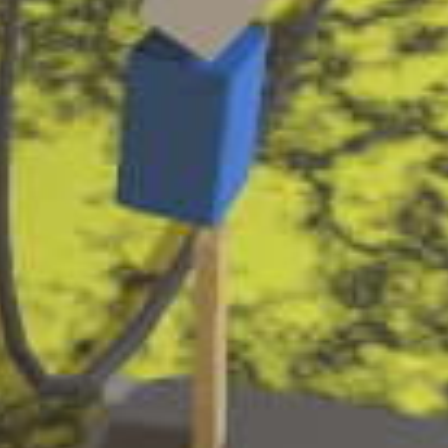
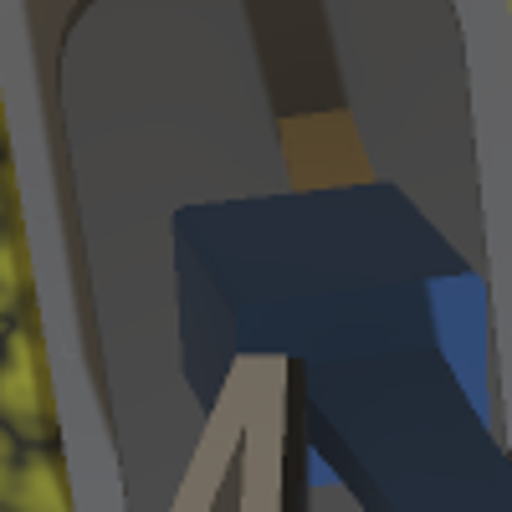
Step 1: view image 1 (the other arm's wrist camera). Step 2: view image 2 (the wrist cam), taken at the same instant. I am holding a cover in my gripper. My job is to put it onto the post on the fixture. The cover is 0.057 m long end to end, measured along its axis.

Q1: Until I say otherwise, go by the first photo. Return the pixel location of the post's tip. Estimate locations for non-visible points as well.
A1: (210, 231)

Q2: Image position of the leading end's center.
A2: (184, 190)

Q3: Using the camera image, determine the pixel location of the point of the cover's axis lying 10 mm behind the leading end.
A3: (192, 116)

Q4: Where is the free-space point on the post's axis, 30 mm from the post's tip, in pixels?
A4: (210, 26)

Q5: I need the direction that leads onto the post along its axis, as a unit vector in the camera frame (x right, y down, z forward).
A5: [0.01, 0.86, 0.51]

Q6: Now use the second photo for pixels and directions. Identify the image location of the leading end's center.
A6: (290, 280)

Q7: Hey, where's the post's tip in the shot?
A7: (355, 259)

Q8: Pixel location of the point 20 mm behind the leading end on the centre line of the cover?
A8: (366, 387)

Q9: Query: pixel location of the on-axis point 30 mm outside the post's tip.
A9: (398, 398)

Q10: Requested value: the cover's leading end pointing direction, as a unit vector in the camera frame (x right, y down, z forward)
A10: [-0.28, -0.39, 0.88]

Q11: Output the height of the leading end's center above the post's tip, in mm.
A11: 9.5

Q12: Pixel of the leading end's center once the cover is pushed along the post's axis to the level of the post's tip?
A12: (281, 241)

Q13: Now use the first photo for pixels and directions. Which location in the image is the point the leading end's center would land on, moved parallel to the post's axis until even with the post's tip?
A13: (184, 253)

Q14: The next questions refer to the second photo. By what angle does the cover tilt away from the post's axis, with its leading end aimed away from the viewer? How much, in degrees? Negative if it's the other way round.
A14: -5.0

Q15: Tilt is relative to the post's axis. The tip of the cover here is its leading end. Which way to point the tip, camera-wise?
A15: Away from the camera.

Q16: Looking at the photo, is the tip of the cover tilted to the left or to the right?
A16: To the left.

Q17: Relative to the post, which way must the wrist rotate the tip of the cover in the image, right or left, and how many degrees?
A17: Right, 8.9 degrees

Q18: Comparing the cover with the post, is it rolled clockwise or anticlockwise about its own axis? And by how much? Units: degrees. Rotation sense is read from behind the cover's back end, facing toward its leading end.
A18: 4.0° clockwise

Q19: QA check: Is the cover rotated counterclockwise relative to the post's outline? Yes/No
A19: No

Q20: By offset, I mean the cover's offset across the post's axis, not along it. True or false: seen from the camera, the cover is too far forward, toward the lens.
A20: True

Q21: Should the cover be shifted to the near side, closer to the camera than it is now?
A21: No
